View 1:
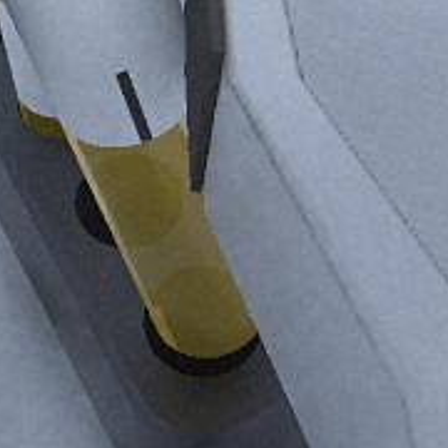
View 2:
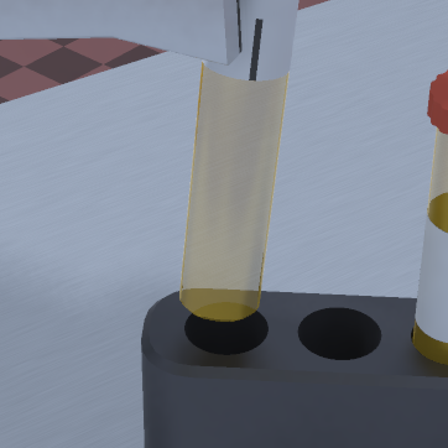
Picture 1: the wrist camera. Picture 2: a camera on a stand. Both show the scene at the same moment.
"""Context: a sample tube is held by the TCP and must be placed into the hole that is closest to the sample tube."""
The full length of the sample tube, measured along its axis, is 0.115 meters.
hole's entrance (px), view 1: (202, 320)
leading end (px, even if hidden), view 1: (209, 305)
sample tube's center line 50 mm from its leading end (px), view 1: (138, 118)
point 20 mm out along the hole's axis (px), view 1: (199, 259)
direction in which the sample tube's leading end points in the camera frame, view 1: [0.25, 0.64, 0.73]
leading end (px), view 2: (219, 302)
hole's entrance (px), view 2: (226, 327)
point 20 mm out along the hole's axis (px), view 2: (227, 256)
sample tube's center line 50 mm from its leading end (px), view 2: (242, 95)
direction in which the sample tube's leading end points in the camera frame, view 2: [-0.12, 0.85, 0.51]
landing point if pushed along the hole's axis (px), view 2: (218, 329)
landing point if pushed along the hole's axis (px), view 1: (210, 327)
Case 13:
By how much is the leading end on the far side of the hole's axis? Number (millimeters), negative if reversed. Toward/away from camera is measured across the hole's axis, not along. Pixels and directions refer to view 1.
-1
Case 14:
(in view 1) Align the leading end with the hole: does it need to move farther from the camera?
yes
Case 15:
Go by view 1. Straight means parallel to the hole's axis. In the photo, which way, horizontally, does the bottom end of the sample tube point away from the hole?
Right
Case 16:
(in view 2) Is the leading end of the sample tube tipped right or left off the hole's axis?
left
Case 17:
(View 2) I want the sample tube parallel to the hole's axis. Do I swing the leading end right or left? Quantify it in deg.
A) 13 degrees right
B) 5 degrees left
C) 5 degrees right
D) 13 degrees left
C
